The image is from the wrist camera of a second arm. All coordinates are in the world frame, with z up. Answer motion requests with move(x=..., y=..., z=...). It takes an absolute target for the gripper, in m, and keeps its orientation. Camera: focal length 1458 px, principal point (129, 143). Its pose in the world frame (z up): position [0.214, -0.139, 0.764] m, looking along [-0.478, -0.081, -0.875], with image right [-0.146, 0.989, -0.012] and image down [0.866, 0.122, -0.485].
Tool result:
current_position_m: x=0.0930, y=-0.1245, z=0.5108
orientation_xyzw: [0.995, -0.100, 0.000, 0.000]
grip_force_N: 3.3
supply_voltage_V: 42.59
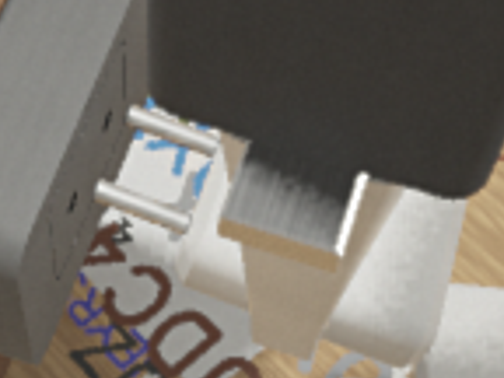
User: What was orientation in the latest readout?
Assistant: [0.995, -0.100, 0.000, 0.000]
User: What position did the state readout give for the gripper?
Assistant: x=0.0930, y=-0.1245, z=0.5108
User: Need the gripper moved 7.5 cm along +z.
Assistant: move(x=0.0930, y=-0.1245, z=0.5858)
